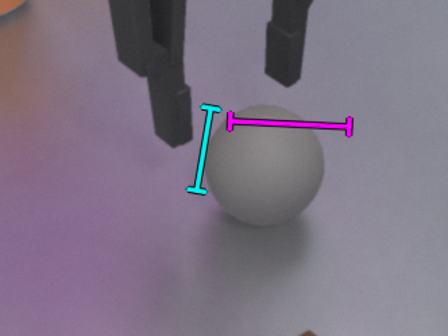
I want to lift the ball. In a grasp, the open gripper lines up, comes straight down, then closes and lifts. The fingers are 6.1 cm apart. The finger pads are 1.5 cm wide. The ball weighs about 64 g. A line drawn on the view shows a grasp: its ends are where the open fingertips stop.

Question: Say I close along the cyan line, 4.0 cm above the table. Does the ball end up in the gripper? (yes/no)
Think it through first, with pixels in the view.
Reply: Open fingertips: (196, 190) and (210, 108)
Way in: clear.
The fingers overlap it by 0.9 cm from their tips.
They meet a corner or a slope.
That's too steep for friction to hold.
Answer: no
